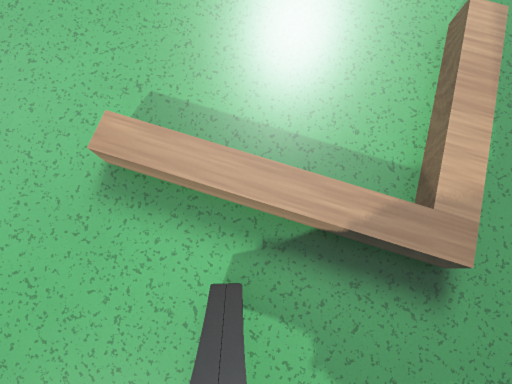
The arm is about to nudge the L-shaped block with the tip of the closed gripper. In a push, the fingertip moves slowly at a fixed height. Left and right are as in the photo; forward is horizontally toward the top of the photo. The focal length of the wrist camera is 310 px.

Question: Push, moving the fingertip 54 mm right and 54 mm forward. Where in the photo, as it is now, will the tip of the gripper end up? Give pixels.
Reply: [347, 169]

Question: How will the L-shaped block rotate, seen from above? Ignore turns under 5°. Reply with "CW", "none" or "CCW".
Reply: none

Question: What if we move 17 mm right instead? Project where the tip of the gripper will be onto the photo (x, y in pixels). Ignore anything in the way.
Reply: [267, 292]
